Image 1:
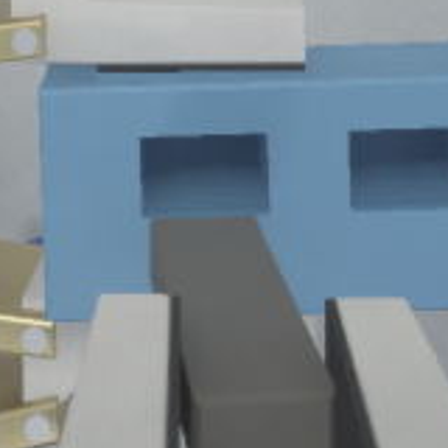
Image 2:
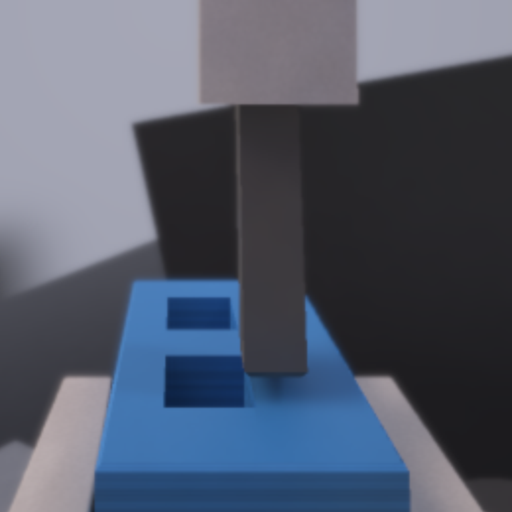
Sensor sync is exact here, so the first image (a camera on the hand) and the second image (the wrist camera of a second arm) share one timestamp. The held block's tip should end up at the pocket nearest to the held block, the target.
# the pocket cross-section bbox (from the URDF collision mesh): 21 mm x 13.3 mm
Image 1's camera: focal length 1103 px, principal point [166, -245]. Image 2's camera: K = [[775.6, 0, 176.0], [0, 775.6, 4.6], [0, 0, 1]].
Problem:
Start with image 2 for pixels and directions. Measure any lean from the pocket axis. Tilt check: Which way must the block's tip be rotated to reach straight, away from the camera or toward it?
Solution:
The tip must be rotated 6.8° away from the camera.

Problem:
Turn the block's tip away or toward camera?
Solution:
away

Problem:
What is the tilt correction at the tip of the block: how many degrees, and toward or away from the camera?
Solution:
6.8° away from the camera

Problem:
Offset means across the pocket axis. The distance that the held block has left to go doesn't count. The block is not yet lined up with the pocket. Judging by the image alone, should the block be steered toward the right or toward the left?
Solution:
Toward the left

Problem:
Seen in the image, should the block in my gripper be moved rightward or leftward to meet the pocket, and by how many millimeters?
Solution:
Leftward, 10.0 mm
